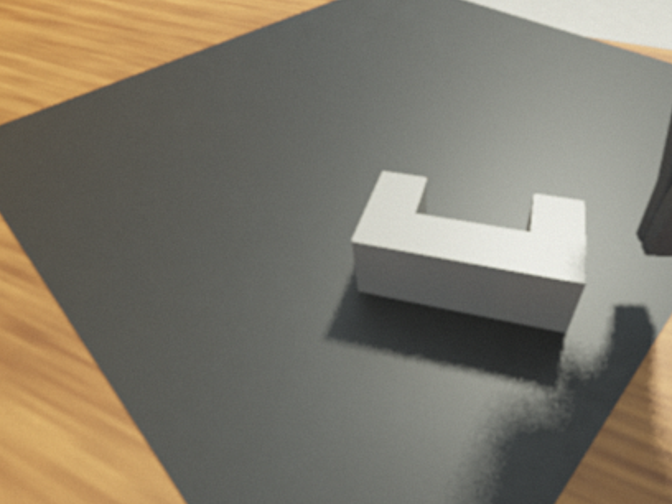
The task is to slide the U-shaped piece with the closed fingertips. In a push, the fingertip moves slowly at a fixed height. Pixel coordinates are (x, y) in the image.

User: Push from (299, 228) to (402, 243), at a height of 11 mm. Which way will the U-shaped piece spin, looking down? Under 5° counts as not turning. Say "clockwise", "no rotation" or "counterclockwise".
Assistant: no rotation
